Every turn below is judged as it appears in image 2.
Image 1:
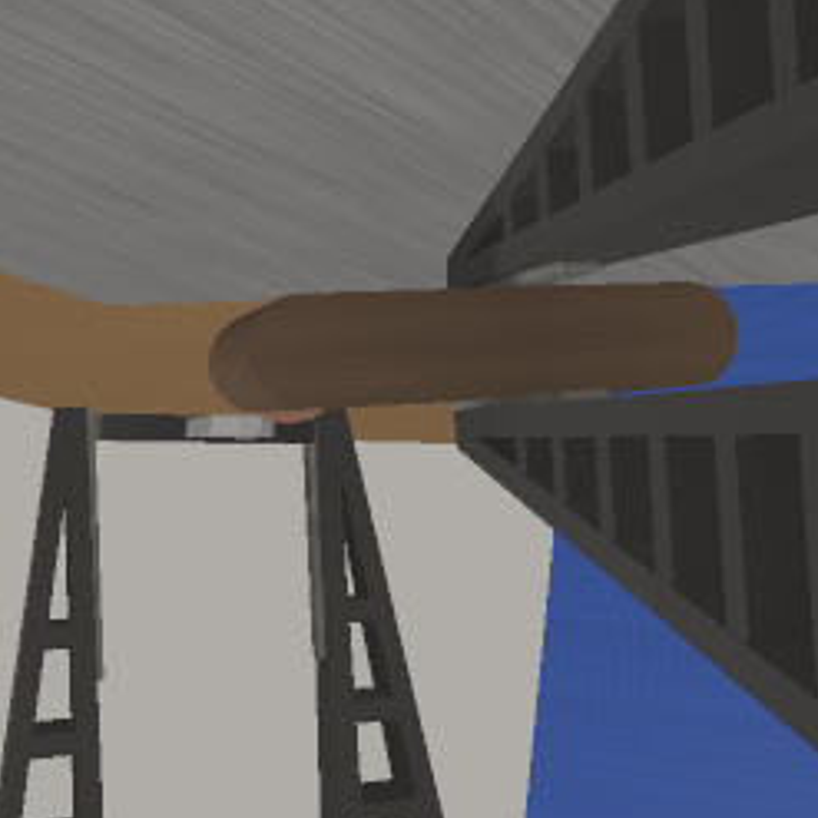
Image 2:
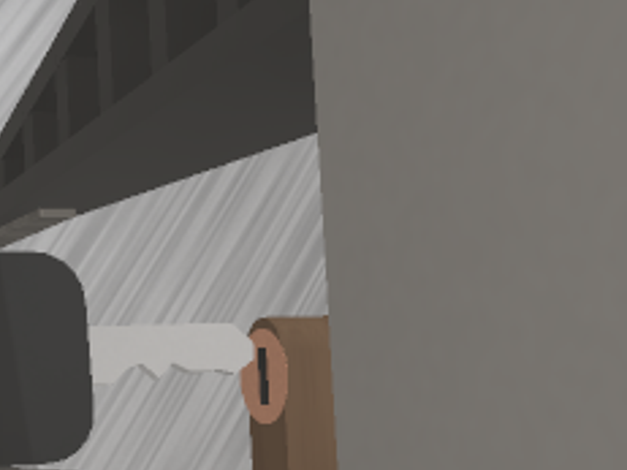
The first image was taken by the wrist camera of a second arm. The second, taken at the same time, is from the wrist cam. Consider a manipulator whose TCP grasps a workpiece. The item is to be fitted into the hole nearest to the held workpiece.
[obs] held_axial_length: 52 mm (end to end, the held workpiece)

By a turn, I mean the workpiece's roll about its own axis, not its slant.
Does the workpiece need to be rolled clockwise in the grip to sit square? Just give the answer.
yes
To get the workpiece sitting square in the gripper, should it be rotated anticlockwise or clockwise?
clockwise
